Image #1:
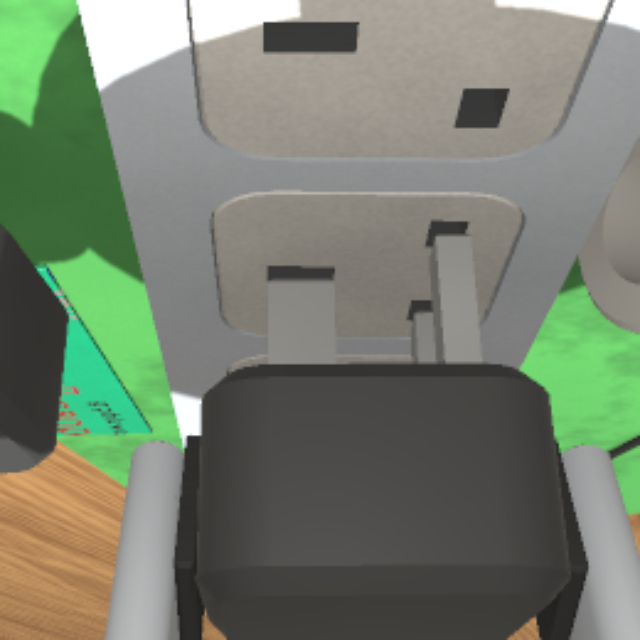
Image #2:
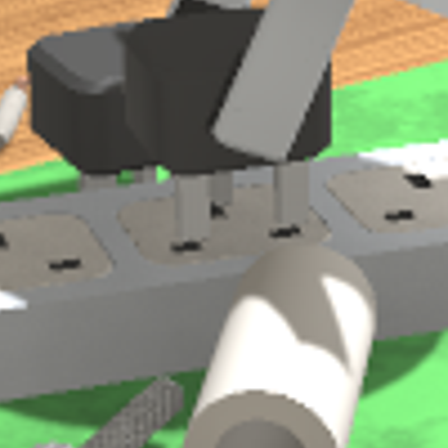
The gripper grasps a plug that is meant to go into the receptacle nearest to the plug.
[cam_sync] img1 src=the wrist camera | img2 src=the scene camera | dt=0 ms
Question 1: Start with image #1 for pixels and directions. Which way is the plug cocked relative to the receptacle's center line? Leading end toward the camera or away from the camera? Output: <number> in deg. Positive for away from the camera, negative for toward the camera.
0
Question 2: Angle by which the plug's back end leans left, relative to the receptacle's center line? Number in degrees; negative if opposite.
-1
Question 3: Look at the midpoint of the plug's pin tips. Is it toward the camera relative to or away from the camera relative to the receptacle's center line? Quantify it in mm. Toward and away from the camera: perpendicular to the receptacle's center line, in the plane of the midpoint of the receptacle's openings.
1.5 mm toward
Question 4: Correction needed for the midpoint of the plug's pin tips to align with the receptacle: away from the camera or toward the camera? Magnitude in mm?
1.5 mm away
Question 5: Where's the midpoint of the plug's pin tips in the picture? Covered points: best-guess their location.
(361, 284)
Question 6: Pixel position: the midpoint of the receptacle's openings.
(360, 274)
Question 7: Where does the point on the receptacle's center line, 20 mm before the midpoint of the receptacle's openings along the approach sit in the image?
(364, 426)
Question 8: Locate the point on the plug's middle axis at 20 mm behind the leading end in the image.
(367, 440)
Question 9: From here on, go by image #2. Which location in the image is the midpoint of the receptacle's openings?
(222, 223)
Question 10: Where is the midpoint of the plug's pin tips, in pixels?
(229, 213)
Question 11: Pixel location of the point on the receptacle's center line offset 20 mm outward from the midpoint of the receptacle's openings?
(221, 136)
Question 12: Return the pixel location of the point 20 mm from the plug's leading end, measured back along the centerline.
(227, 127)
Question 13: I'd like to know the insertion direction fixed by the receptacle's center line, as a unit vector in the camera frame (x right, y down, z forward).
[0.00, 0.96, 0.28]
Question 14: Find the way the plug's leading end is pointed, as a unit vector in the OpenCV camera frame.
[0.00, 0.96, 0.29]
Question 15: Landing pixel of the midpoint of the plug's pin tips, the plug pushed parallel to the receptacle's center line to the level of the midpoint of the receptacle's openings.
(229, 222)
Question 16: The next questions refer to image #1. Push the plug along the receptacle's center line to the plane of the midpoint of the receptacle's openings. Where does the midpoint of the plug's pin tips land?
(360, 269)
